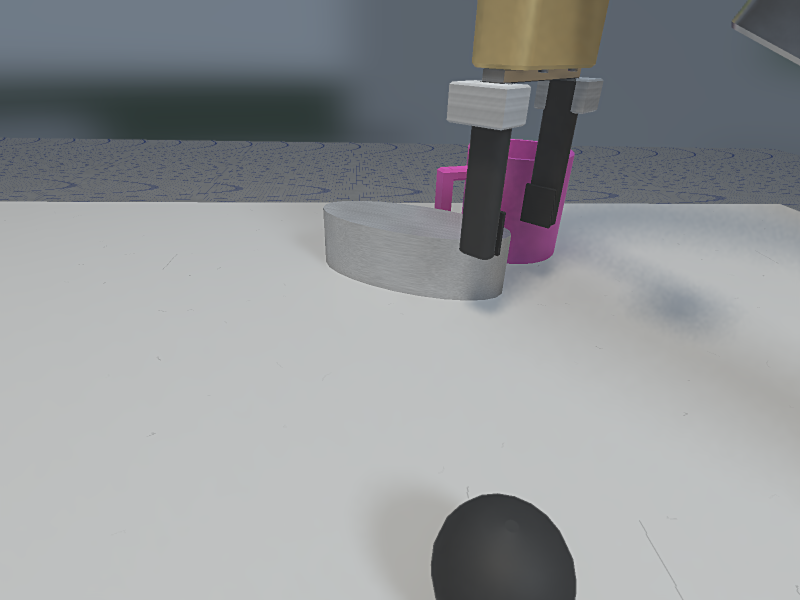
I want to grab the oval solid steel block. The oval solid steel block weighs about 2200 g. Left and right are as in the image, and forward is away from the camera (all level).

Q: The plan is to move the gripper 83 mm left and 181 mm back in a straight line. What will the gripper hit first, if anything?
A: Nothing
